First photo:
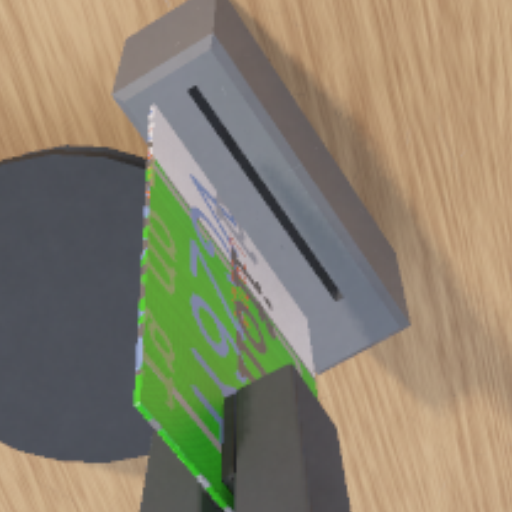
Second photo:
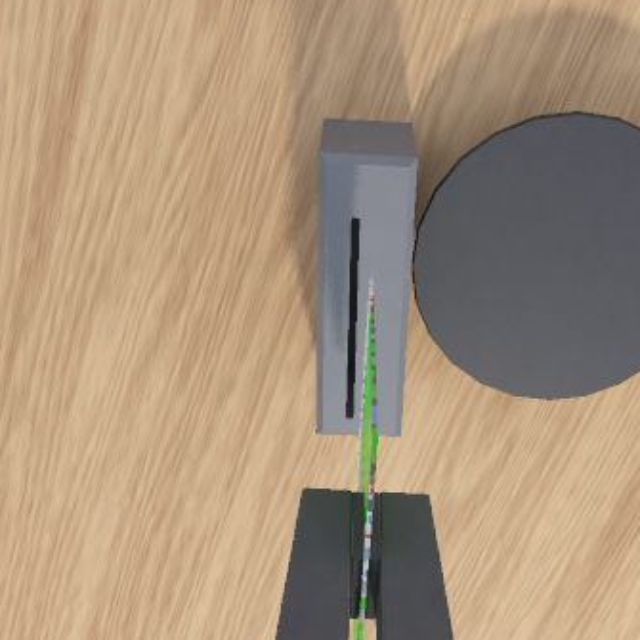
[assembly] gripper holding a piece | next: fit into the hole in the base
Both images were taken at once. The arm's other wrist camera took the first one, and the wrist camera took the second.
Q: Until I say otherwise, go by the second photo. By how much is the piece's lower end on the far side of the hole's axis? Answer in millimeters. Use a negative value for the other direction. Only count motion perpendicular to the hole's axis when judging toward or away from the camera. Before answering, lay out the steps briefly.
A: The second photo: leading end at [364, 384], hole at [352, 323]
The first photo: leading end at [233, 218], hole at [269, 198]
Let g be the gap along the axis, d the offset away from the second photo's camera, and s the offset to the right in the second photo
s ≈ 3.2 mm
In the second photo it looks 14.6 mm out along the axis: 0.41 g + 0.91 d - 0.01 s = 14.6
In the first photo it looks 3.4 mm out along the axis: 0.42 g - 0.77 d + 0.47 s = 3.4
Solving: g = 18.6 mm, d = 7.7 mm
Answer: 7.7
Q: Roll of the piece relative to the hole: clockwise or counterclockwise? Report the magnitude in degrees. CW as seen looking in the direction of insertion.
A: Clockwise, 2 deg
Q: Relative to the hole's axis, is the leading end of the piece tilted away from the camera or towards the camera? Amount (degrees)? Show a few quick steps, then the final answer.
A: Leading end at [364, 384]
50 mm back along its center line: [364, 484]
If it were straight, that would be at [363, 500]
The difference has a component of 15.5 px towards the camera
At about 4.2 px/mm, that's 15.5 / 4.2 = 3.7 mm
Its back end leans asin(3.7 / 50) = 4° that way, so its leading end points away from the camera
Answer: Away, 4 deg
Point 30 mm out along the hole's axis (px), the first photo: [271, 269]
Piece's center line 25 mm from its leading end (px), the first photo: [237, 290]
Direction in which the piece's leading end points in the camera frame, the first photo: [-0.09, -0.56, 0.82]
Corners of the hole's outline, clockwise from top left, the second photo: [351, 218], [359, 219], [353, 417], [345, 417]
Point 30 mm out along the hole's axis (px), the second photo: [350, 377]
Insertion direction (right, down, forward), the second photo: [-0.05, -0.51, 0.86]
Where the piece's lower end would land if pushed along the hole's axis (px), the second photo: [364, 351]
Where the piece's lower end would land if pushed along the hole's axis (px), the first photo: [234, 177]
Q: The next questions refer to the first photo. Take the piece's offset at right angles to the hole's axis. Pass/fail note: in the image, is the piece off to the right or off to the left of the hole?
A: Off to the left
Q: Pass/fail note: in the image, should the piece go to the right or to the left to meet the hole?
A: To the right
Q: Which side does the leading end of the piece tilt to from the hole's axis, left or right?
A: Left
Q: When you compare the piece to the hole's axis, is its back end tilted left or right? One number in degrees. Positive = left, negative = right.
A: -2
